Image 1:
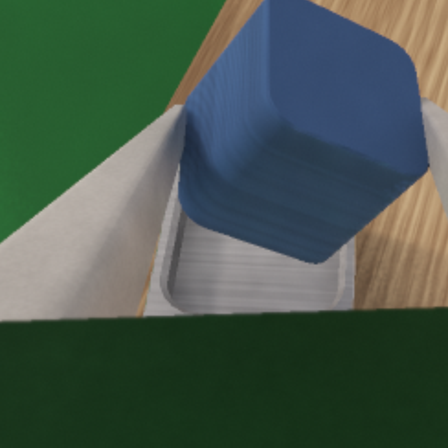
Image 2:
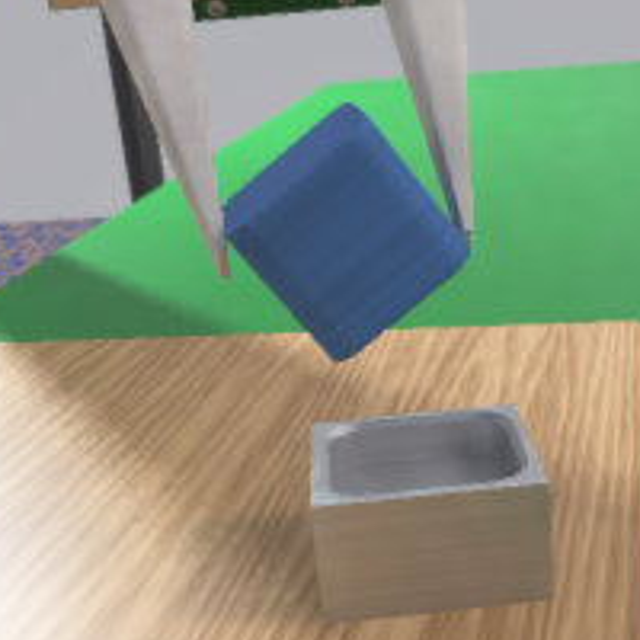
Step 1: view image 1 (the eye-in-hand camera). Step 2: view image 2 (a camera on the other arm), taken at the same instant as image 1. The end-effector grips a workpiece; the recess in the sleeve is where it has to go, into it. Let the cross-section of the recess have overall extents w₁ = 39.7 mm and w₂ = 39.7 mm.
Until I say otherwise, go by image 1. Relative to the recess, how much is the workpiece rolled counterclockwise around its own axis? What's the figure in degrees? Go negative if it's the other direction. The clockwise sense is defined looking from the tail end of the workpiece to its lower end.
5

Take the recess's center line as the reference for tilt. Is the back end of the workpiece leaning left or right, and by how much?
Right, 33°

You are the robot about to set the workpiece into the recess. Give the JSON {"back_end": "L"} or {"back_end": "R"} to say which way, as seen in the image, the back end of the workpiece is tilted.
{"back_end": "R"}

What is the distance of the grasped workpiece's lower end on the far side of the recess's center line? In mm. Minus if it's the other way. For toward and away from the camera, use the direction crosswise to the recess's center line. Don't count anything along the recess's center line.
-7.3

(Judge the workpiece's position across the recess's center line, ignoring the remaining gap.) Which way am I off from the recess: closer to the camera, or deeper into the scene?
Closer to the camera.

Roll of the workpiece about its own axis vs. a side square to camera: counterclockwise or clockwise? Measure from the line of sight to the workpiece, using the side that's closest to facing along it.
Counterclockwise
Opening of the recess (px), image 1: (257, 238)
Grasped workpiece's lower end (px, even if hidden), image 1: (257, 176)
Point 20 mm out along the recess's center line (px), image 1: (252, 187)
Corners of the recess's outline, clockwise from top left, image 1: (187, 170), (343, 177), (336, 316), (160, 307)
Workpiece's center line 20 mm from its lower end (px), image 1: (309, 120)
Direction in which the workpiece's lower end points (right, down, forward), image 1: [-0.55, 0.57, 0.61]
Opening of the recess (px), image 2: (420, 450)
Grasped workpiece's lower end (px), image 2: (393, 291)
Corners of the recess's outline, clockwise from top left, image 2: (325, 427), (500, 409), (527, 475), (328, 496)
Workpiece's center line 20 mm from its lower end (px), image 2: (332, 217)
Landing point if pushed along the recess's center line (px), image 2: (406, 439)
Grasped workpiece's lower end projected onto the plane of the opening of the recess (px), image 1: (264, 263)

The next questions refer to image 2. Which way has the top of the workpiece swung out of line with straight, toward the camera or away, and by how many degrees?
Toward the camera, 6°
